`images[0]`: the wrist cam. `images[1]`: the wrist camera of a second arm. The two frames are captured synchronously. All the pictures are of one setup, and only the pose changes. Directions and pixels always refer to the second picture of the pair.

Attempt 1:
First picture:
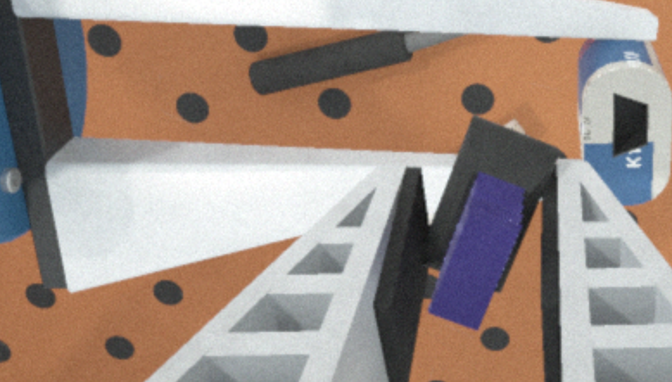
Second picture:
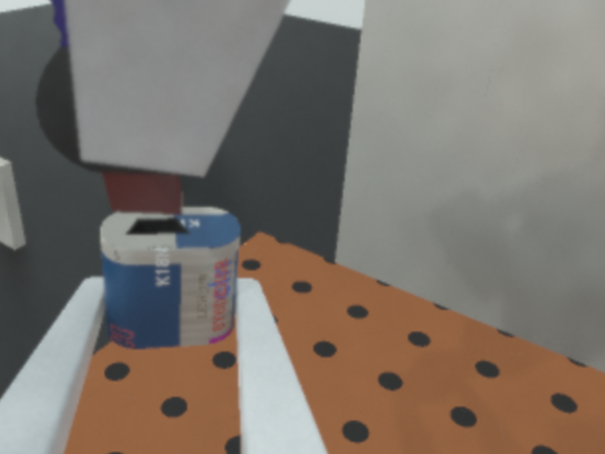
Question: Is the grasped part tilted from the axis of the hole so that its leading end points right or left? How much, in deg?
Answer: Right, 10°

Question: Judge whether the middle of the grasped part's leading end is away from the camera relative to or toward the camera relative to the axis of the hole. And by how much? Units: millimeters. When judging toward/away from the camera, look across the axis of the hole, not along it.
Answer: Toward, 24.9 mm

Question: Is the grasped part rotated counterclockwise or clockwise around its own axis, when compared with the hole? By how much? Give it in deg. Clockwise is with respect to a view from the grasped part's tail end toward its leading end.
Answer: Clockwise, 23°
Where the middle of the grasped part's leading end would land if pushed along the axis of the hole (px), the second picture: [155, 298]

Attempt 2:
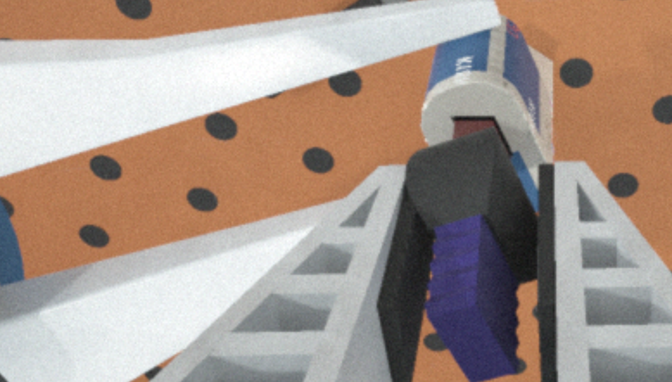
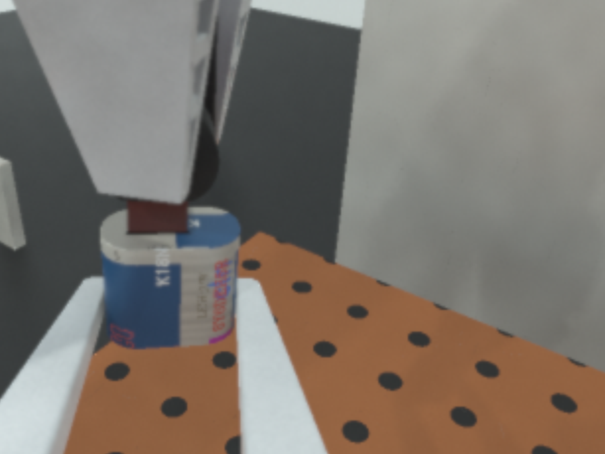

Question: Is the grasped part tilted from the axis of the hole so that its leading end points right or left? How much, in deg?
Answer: Left, 1°

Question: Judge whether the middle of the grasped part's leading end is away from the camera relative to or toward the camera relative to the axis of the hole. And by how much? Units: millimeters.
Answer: 0.0 mm

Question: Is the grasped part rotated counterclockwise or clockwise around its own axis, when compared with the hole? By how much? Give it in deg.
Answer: Clockwise, 1°
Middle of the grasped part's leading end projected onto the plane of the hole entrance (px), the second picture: [157, 225]

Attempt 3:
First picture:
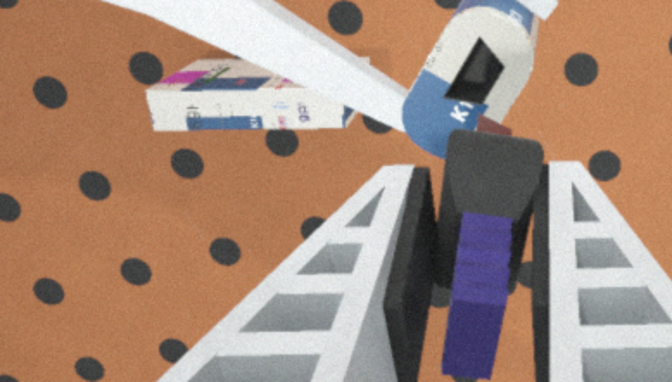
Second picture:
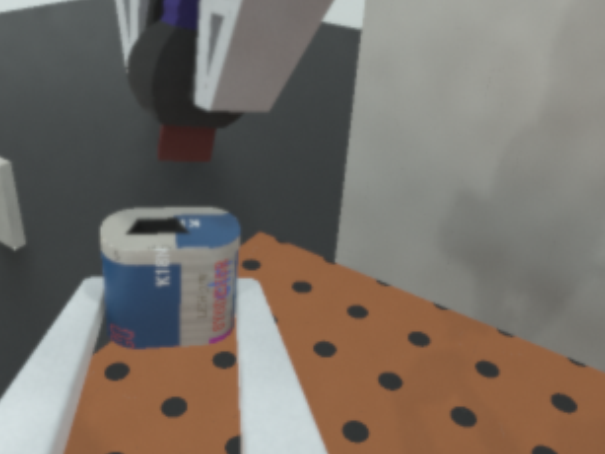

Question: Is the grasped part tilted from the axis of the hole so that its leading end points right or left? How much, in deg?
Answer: Left, 9°

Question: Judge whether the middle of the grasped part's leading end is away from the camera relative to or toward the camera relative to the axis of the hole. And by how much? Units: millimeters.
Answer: Away, 7.2 mm

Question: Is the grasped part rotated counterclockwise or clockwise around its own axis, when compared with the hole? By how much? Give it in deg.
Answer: Counterclockwise, 21°
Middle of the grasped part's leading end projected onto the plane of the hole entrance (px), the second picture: [178, 209]
